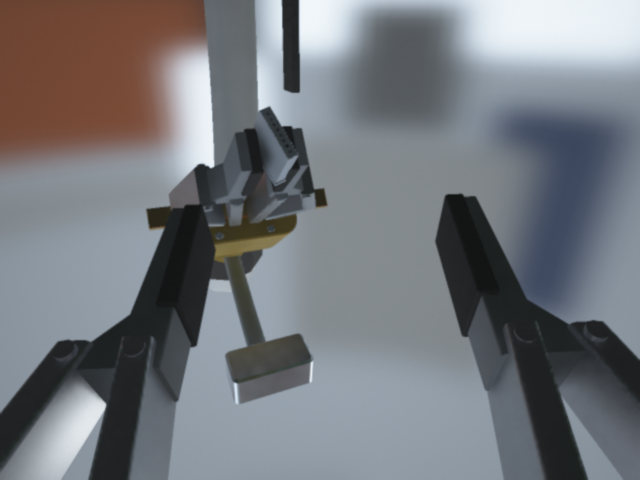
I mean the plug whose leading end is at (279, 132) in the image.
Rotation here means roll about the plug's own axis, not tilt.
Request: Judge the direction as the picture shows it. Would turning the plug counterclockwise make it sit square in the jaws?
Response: No
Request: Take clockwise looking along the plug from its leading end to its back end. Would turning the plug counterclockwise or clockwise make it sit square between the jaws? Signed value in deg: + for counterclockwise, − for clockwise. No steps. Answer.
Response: -19
